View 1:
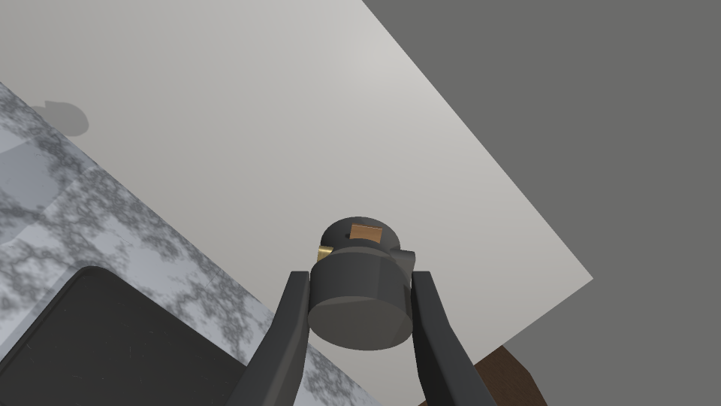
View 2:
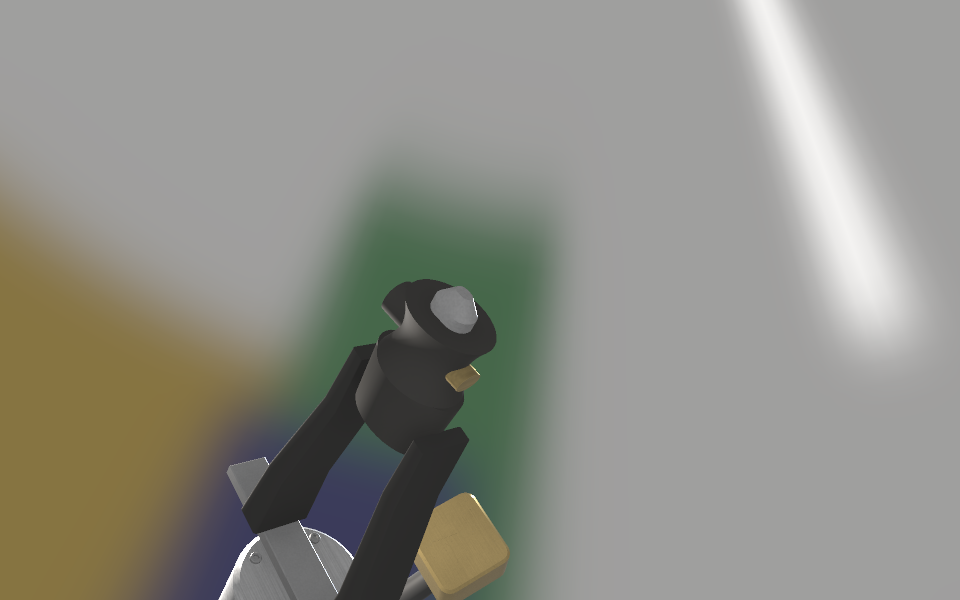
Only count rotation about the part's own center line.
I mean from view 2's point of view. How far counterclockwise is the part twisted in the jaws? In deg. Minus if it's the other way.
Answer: 9

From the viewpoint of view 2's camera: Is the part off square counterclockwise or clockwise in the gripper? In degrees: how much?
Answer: Counterclockwise, 9 degrees

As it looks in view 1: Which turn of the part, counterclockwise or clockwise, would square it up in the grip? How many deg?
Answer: Counterclockwise, 9 degrees

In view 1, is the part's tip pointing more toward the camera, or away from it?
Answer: Away

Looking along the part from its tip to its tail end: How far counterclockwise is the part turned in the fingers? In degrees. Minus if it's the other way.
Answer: 9
